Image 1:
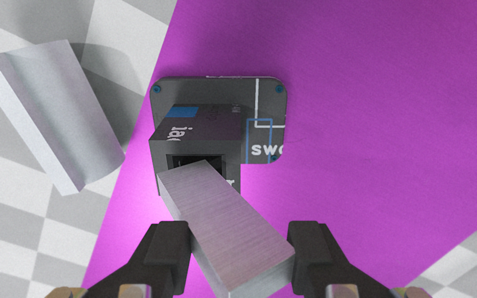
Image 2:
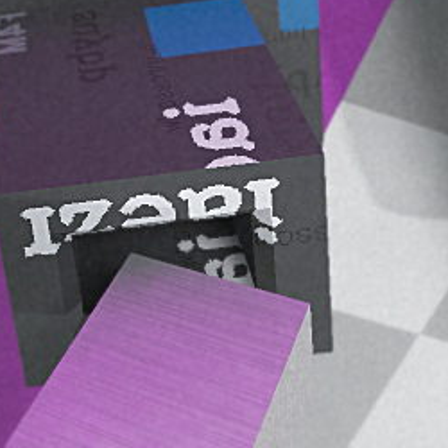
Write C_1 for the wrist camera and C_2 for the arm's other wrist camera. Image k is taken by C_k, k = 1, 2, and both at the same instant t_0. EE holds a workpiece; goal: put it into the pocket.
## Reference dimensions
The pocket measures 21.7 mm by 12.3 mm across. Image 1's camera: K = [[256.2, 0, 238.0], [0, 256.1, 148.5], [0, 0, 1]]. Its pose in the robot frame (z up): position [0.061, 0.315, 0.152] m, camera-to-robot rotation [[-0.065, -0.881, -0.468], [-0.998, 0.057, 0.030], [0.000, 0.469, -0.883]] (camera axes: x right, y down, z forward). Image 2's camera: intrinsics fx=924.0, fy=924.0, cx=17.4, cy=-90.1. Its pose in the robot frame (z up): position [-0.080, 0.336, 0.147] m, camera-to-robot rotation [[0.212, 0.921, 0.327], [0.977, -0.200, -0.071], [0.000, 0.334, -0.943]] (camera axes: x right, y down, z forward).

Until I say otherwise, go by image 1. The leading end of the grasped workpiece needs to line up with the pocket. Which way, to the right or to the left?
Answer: right
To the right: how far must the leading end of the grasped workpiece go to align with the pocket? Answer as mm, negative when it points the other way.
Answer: 5
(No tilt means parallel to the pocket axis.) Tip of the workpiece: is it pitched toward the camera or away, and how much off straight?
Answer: Away, 12°
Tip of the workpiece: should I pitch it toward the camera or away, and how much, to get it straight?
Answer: Toward, 12°
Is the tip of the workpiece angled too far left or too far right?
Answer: Too far left
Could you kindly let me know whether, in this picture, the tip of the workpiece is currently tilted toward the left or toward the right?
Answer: The tip is tilted toward the left.
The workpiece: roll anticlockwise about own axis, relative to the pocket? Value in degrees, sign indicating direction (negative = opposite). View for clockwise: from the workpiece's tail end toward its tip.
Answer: 0
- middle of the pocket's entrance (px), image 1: [197, 169]
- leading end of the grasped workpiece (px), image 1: [183, 177]
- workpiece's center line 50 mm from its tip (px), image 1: [249, 265]
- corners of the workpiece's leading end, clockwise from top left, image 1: [156, 173], [204, 159], [206, 181], [160, 196]
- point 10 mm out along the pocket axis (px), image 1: [193, 183]
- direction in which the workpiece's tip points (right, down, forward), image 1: [-0.53, -0.39, 0.75]
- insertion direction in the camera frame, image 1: [0.00, -0.47, 0.88]
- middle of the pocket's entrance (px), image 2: [167, 276]
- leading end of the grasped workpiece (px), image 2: [220, 315]
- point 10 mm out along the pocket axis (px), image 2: [181, 341]
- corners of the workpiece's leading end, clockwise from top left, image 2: [131, 251], [310, 302], [314, 384], [141, 327]
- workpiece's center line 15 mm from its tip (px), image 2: [168, 420]
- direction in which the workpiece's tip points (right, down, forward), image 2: [0.52, -0.36, 0.77]
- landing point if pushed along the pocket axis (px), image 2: [208, 274]
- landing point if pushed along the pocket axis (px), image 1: [185, 169]
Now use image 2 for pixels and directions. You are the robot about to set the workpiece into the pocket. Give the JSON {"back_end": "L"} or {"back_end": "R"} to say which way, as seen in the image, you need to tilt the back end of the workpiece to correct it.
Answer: {"back_end": "R"}
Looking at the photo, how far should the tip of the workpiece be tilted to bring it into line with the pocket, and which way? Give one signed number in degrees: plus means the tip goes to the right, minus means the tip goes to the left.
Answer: -32°
